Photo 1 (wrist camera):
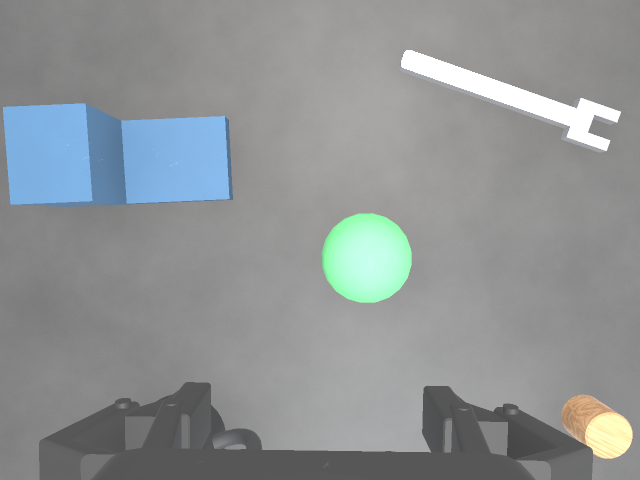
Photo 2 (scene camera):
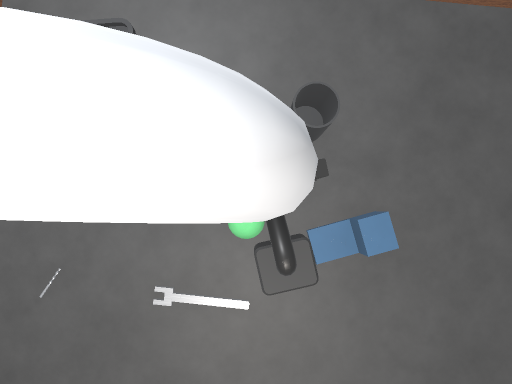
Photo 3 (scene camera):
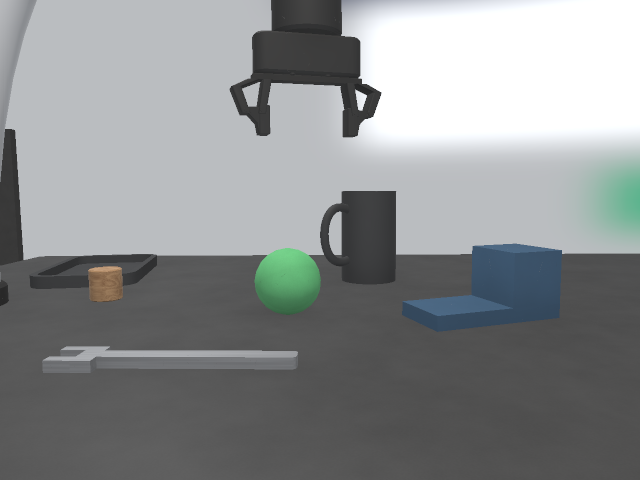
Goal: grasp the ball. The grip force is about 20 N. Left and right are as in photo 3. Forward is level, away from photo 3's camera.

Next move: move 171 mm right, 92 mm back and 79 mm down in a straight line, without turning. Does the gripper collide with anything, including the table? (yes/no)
no
